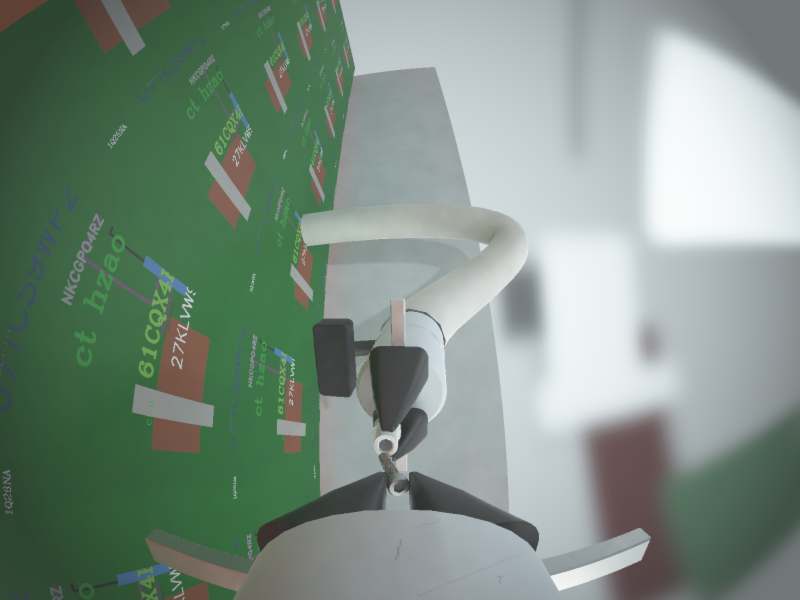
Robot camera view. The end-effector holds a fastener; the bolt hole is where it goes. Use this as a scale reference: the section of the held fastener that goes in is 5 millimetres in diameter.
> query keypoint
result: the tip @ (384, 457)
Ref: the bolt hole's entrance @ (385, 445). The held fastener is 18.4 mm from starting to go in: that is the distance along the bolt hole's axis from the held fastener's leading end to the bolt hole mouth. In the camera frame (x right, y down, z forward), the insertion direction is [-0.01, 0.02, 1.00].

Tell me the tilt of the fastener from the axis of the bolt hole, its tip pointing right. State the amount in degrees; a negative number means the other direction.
-14
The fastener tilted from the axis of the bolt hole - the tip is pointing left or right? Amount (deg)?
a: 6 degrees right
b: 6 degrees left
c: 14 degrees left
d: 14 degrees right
c
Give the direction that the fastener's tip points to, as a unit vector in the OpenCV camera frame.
[-0.25, 0.02, 0.97]
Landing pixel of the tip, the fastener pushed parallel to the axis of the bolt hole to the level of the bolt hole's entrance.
(385, 439)
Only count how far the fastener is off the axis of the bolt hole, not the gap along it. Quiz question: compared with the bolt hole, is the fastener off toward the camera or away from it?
Toward it
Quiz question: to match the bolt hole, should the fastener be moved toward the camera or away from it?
Away from it
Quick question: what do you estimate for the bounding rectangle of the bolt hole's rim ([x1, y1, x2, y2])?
[378, 439, 392, 451]
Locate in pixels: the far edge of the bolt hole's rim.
(385, 451)
